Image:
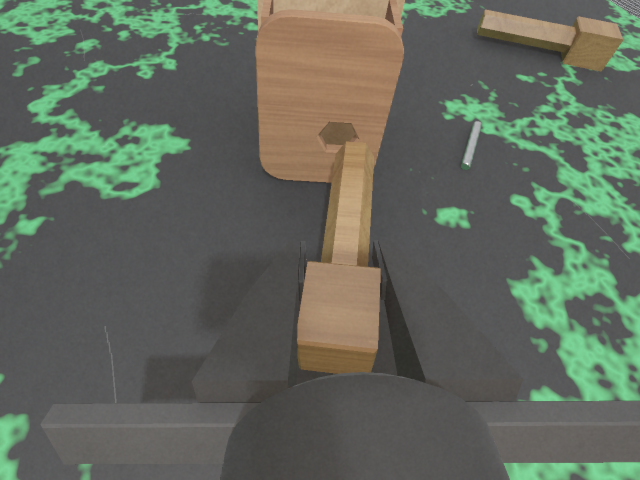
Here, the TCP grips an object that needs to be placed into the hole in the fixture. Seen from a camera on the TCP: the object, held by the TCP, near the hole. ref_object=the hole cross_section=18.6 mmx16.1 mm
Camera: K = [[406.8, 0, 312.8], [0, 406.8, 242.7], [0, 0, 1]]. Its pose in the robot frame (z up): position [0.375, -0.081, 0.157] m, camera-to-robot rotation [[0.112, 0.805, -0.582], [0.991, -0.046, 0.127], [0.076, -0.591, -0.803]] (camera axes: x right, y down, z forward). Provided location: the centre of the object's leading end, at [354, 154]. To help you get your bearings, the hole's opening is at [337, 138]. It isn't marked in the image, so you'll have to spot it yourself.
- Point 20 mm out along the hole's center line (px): [339, 167]
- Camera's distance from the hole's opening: 20.0 cm
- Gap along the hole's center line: 9.6 mm
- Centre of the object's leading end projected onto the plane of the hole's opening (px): [353, 140]
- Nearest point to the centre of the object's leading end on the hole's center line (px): [338, 151]
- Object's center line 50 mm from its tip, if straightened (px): [361, 240]

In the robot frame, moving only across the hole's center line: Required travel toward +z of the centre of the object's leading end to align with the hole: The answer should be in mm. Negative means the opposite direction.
0.8

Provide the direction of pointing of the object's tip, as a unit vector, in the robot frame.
[-0.97, 0.23, 0.02]

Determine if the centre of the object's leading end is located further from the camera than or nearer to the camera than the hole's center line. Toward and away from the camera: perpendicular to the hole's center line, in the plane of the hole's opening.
Further

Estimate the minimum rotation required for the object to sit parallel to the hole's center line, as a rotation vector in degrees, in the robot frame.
[0, -1, 7]

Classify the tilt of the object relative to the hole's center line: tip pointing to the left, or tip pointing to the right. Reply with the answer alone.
Right

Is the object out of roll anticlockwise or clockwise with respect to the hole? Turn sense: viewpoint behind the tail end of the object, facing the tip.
Anticlockwise

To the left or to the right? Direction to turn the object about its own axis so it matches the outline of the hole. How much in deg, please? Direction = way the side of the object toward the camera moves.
Right, 5°
